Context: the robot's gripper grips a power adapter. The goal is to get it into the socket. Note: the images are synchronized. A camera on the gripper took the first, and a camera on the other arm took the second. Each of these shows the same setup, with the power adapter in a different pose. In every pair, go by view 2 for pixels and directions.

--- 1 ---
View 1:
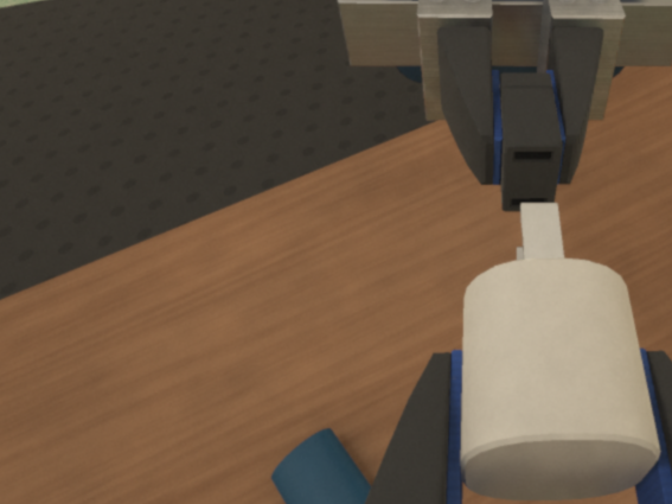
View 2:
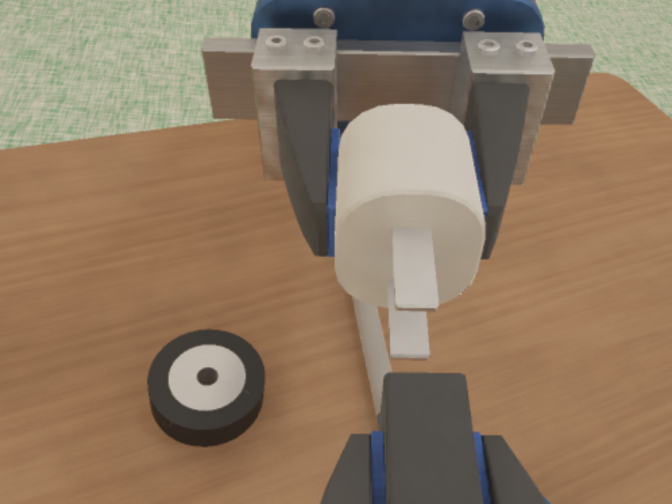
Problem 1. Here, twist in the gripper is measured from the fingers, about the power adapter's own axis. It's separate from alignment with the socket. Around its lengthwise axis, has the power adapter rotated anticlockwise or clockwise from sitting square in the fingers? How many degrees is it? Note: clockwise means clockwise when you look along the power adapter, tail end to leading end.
0.1° anticlockwise
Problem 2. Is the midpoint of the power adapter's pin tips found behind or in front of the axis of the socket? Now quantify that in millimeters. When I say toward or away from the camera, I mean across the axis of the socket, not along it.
0.0 mm

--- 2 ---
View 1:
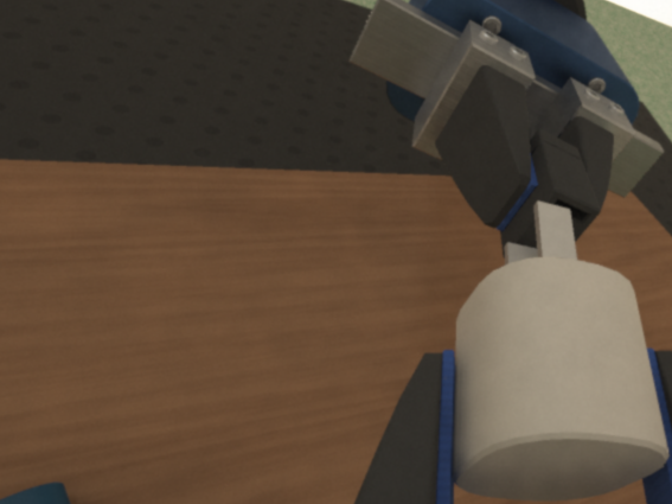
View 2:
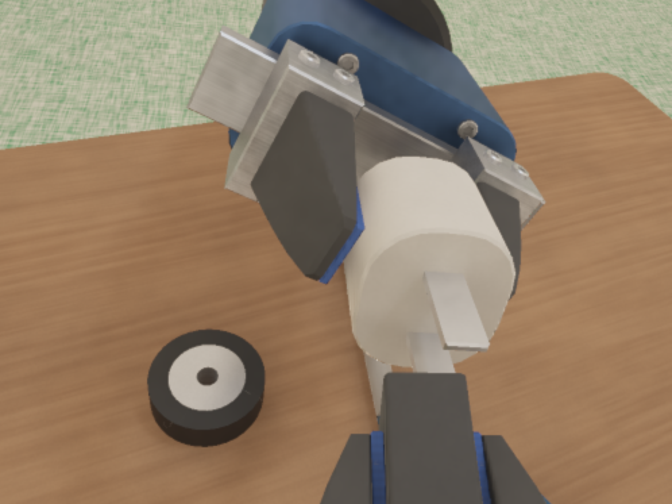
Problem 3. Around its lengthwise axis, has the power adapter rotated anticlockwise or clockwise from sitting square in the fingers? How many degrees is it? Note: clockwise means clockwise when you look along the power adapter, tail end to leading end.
21.2° clockwise
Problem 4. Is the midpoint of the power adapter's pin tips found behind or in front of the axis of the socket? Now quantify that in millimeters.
1.1 mm in front

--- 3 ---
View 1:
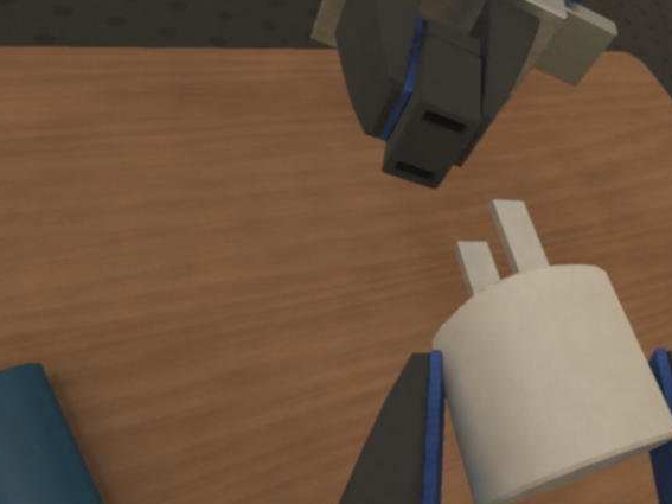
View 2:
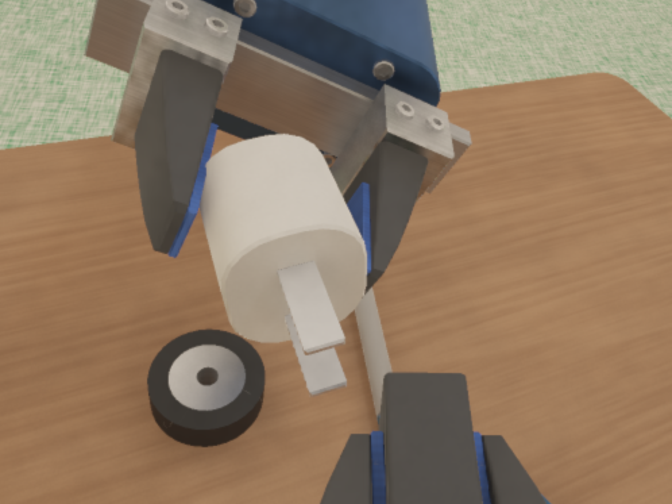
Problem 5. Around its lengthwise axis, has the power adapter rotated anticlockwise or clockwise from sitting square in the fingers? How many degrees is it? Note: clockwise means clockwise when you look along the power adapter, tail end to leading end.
29.5° clockwise
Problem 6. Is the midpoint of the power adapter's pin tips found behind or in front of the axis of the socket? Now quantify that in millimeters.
3.8 mm behind
